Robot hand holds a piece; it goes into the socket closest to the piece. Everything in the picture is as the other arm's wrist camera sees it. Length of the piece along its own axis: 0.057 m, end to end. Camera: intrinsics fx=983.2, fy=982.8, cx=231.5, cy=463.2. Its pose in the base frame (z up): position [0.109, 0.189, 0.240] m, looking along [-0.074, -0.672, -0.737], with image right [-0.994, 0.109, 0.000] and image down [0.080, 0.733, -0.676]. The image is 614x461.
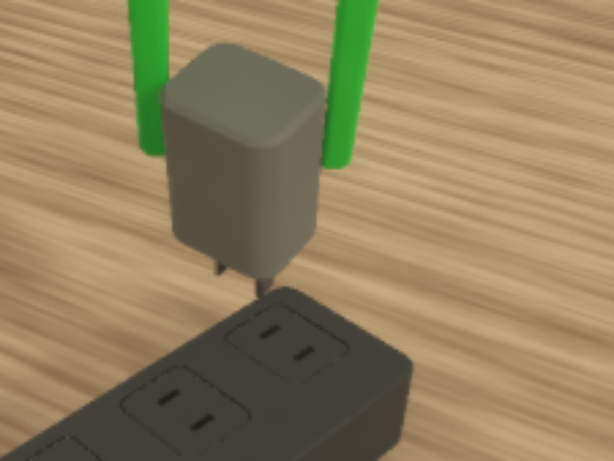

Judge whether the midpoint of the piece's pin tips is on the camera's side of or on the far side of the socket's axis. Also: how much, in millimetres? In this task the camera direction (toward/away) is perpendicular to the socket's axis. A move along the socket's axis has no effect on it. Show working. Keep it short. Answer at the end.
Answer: Bottom at (244, 280), socket at (286, 342)
Gap along the axis ≈ 22.7 mm
Pushed straight in, it lands at (243, 348)
Its miss has a component of 7.3 px towards the camera
Scale that way ≈ 2.43 px/mm
Offset = 7.3 / 2.43 = 3.0 mm
Answer: Camera's side, 3.0 mm

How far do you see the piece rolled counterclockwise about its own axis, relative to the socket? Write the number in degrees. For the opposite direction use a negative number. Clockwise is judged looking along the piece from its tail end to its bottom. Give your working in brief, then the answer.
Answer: Across its bottom, its midline runs from (221, 268) to (267, 292)
Matched to the socket, that would run from (224, 265) to (264, 295)
So it's rolled about 10° counterclockwise
Answer: 10

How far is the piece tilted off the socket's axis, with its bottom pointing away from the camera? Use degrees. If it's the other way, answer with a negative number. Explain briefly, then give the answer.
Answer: If it were straight, the piece would be seen about 53° from end-on
It's seen about 43° from end-on
Its tail end leans 53 - 43 = 10° towards the camera, so its bottom points away from the camera
Answer: 10

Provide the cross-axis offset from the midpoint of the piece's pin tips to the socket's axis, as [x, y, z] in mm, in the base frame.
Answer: [-11.9, -1.2, 0.0]

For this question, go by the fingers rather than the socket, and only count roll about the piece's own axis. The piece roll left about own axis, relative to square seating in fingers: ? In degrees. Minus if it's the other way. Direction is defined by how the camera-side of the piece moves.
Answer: 31

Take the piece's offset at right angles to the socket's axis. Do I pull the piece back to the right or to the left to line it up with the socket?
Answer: right

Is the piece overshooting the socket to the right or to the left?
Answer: left

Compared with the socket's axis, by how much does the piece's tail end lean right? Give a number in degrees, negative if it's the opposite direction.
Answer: -1

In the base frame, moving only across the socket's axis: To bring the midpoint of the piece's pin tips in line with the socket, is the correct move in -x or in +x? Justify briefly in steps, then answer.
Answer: Move right ≈ 11.6 mm, along [-0.99, 0.15, 0.00]
Move away from the camera ≈ 3.0 mm, along [-0.15, -0.99, 0.00]
x: 11.6 × -0.99 + 3.0 × -0.15 = -11.9 mm
Answer: -x

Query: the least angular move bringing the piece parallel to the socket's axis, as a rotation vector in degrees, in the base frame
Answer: [10, -2, 0]

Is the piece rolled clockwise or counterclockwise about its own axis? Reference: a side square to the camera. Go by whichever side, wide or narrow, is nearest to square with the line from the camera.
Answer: Clockwise

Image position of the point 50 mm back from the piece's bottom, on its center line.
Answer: (242, 115)

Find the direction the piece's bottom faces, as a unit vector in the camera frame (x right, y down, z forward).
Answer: [0.02, 0.53, 0.85]

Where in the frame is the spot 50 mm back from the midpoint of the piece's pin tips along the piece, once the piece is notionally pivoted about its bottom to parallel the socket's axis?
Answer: (246, 90)

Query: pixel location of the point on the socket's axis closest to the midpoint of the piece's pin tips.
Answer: (290, 274)

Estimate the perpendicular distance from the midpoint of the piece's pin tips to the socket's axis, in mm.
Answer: 11.9 mm
